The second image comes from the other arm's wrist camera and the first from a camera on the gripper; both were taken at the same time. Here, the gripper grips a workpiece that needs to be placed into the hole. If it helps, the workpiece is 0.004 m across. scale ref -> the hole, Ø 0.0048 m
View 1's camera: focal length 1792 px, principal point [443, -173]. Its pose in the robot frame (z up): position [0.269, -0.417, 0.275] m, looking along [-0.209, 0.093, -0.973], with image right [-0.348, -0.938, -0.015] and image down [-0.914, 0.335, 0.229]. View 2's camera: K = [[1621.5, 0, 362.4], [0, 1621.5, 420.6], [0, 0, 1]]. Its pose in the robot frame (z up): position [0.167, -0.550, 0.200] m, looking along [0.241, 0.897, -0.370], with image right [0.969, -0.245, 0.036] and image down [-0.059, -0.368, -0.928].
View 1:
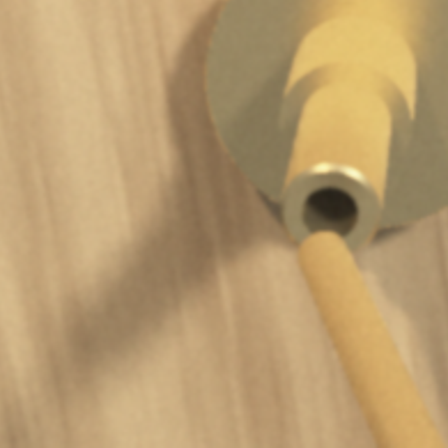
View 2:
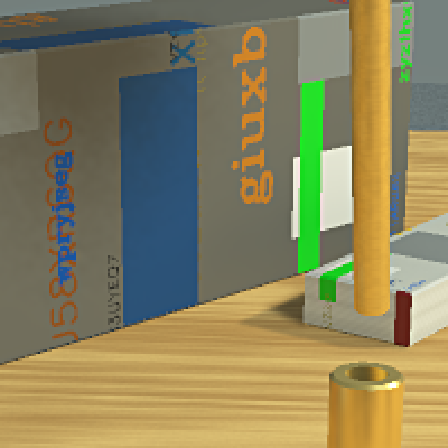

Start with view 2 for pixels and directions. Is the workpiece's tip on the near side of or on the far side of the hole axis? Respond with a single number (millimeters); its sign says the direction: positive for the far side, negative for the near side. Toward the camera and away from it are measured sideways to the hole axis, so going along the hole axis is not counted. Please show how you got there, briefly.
View 2: tip at [371, 306], hole at [367, 373]
View 1: tip at [322, 255], hole at [330, 213]
Let g be the gap along the axis, d the offset away from view 2's camera, and s the offset to the right in view 2
s ≈ 0.2 mm
In view 2 it looks 7.5 mm out along the axis: 0.94 g + 0.34 d = 7.5
In view 1 it looks 0.0 mm across the axis (right is positive): -0.97 d - 0.26 s = 0.0
Solving: g = 8.0 mm, d = -0.1 mm
Final answer: -0.1

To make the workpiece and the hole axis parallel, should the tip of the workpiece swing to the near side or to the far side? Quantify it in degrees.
Near side, 17 deg

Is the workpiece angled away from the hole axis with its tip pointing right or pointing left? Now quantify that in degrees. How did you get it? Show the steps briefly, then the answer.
Tip at [371, 306]
30 mm back along its center line: [370, 56]
If it were straight, that would be at [382, 31]
The difference has a component of 11.0 px left
At about 9.81 px/mm, that's 11.0 / 9.81 = 1.1 mm
Its tail end leans asin(1.1 / 30) = 2° that way, so its tip points right
Final answer: Right, 2 deg
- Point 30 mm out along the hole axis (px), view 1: [296, 409]
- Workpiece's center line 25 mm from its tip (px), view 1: [401, 427]
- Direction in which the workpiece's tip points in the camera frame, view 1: [-0.27, -0.23, 0.93]
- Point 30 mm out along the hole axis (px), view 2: [377, 108]
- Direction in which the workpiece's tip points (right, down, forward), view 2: [0.01, 0.78, 0.62]
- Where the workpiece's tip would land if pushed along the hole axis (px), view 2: [369, 373]
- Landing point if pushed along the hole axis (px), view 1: [330, 210]

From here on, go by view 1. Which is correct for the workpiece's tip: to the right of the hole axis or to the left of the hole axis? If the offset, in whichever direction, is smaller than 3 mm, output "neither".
neither
